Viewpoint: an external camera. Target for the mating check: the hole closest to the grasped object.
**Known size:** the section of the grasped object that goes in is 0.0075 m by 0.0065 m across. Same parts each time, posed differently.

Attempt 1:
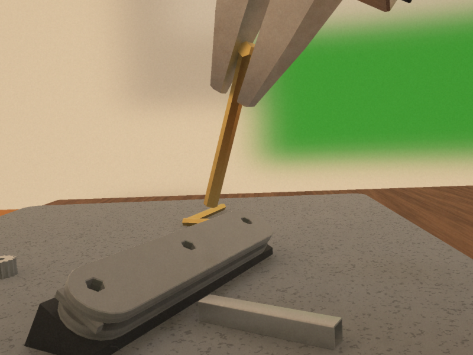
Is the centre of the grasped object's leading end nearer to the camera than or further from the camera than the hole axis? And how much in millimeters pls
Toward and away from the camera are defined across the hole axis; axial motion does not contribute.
Further, 5.3 mm
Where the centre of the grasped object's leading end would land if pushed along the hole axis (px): (194, 242)
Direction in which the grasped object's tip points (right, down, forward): [-0.24, 0.94, 0.24]

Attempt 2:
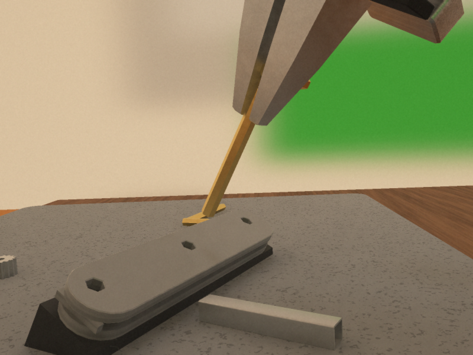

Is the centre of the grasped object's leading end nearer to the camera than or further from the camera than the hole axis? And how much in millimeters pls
Further, 7.6 mm
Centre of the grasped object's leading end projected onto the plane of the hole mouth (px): (195, 240)
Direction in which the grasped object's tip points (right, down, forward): [-0.39, 0.86, 0.32]

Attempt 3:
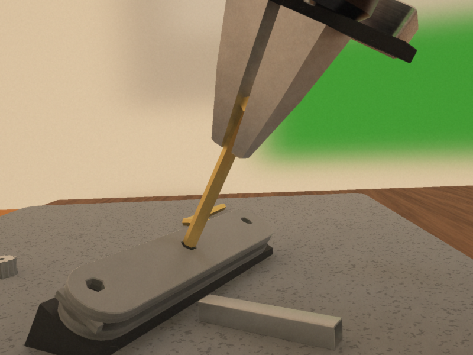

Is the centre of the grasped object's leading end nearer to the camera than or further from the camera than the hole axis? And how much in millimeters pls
0.0 mm
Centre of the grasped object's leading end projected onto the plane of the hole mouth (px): (188, 244)
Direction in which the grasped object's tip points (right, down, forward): [-0.39, 0.86, 0.32]

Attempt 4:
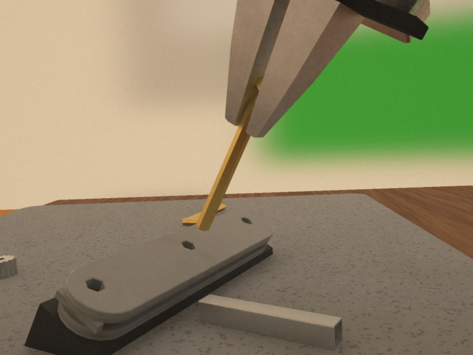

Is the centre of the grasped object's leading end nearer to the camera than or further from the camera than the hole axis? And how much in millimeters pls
Further, 2.0 mm
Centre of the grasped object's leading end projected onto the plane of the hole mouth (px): (194, 245)
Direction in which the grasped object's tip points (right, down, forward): [-0.40, 0.89, 0.22]

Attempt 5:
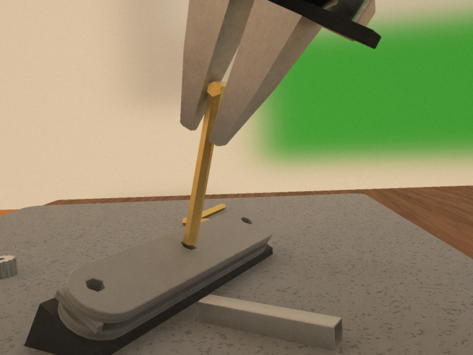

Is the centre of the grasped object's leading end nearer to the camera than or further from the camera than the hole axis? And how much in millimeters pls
Nearer, 1.6 mm
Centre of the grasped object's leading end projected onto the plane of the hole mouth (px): (188, 246)
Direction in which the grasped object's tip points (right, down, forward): [-0.18, 0.96, 0.23]

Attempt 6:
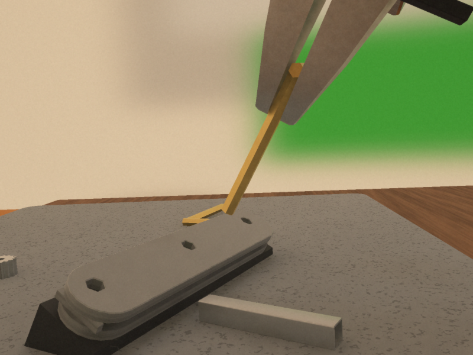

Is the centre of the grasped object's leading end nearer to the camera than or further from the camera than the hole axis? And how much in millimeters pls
Further, 7.0 mm
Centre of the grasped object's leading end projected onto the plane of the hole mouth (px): (210, 248)
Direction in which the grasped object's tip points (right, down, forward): [-0.41, 0.85, 0.34]
